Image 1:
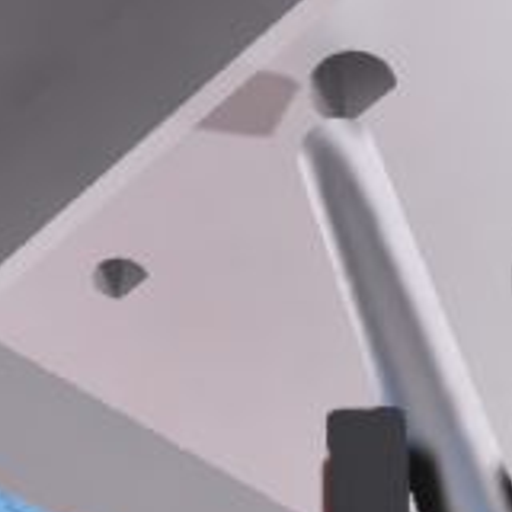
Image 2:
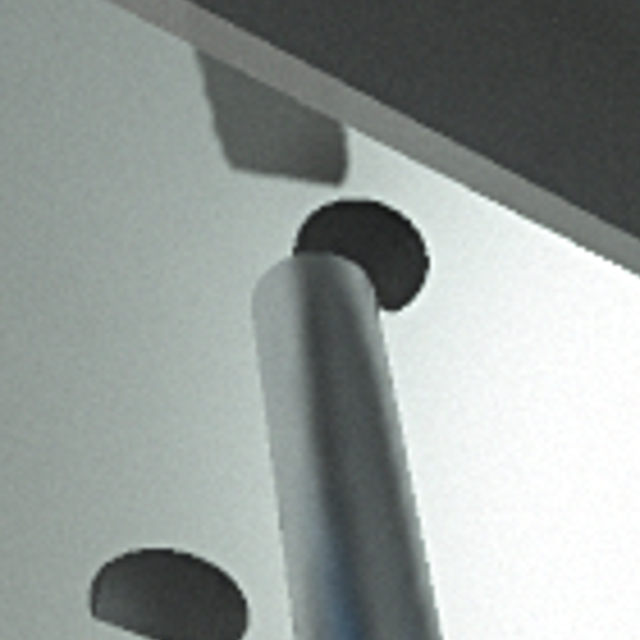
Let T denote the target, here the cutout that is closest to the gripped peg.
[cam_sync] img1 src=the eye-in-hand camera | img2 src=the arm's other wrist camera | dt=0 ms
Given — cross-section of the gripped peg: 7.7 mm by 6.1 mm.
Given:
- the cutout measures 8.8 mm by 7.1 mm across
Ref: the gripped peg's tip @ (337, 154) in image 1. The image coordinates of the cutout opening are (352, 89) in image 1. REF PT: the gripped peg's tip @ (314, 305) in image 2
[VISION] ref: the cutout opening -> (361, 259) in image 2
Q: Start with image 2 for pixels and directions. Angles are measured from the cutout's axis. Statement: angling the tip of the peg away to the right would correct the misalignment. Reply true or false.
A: true

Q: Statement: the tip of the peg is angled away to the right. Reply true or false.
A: false

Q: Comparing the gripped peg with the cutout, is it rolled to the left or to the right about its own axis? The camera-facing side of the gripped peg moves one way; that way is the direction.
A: left

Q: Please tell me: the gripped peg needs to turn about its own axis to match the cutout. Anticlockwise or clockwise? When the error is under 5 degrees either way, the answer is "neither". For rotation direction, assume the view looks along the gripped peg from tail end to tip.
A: clockwise

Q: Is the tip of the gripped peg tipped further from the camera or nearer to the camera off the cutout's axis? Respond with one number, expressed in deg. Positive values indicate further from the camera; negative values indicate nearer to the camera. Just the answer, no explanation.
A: -3

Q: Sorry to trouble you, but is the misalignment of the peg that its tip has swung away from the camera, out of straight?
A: No

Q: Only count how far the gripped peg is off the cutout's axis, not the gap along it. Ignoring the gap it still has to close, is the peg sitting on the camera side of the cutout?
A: Yes

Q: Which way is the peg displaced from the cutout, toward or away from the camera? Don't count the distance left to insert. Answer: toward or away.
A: toward
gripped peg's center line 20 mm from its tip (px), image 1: (382, 275)
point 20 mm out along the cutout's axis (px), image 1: (367, 229)
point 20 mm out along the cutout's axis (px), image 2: (339, 448)
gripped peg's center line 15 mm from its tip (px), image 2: (341, 472)
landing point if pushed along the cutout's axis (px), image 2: (323, 241)
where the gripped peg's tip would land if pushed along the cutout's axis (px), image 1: (333, 105)
